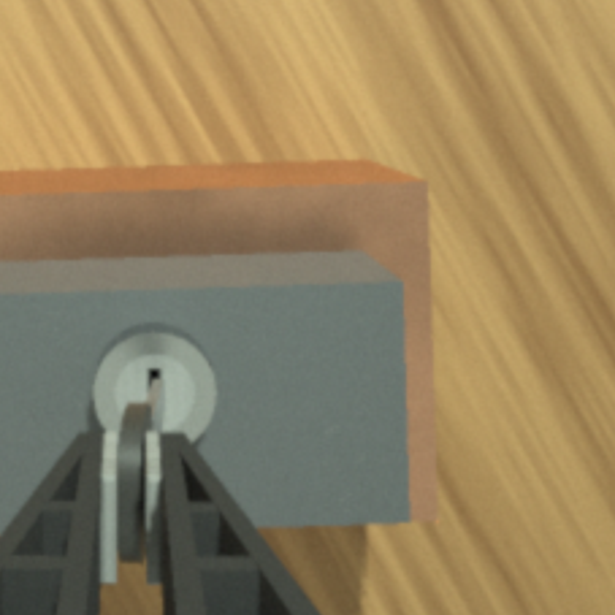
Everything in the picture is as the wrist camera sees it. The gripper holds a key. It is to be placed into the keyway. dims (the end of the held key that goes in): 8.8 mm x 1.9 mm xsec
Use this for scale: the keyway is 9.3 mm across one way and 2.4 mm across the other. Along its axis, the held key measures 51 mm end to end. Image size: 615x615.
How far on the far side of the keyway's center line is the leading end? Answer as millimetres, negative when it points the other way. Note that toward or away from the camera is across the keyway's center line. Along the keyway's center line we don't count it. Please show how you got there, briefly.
Leading end at (160, 400), keyway at (154, 393)
Gap along the axis ≈ 12.4 mm
Pushed straight in, it lands at (158, 379)
Its miss has a component of 14.1 px nearer to the camera
Scale that way ≈ 5.32 px/mm
Offset = 14.1 / 5.32 = 2.7 mm
So: -2.7

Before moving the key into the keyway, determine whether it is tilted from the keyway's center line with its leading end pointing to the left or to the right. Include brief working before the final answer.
Leading end at (160, 400)
50 mm back along its center line: (128, 502)
If it were straight, that would be at (171, 528)
The difference has a component of 40.3 px to the left
At about 7.94 px/mm, that's 40.3 / 7.94 = 5.1 mm
Its tail end leans asin(5.1 / 50) = 6° that way, so its leading end points to the right
So: Right

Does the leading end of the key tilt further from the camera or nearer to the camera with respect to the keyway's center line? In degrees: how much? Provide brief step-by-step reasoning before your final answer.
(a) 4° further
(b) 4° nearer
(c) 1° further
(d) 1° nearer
Leading end at (160, 400)
50 mm back along its center line: (128, 502)
If it were straight, that would be at (171, 528)
The difference has a component of 27.4 px nearer to the camera
At about 7.9 px/mm, that's 27.4 / 7.9 = 3.5 mm
Its tail end leans asin(3.5 / 50) = 4° that way, so its leading end points further from the camera
So: a

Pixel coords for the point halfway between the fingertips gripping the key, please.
(131, 480)

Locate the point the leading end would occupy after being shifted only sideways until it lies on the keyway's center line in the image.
(156, 415)
